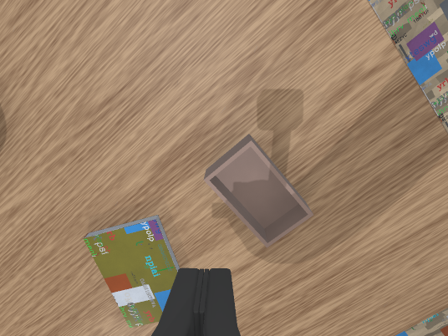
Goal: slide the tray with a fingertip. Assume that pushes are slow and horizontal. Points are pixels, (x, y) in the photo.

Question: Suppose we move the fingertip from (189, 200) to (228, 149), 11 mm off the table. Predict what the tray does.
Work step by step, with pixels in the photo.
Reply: In the photo, it goes mostly up.
The center of mass is at (257, 190).
The push's line passes left of the center of mass.
Pushing up, left of the center of mass, turns it clockwise.
Answer: It slides, and turns clockwise by about 35° (seen from above).
